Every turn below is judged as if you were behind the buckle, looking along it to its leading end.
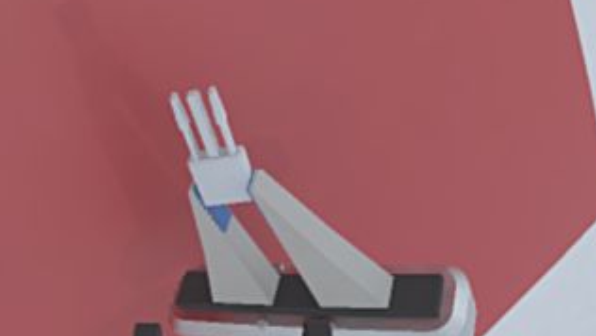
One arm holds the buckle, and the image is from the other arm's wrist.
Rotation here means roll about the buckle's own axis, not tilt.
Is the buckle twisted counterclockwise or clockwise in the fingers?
clockwise

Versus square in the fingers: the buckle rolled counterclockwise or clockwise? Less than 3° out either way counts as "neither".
clockwise
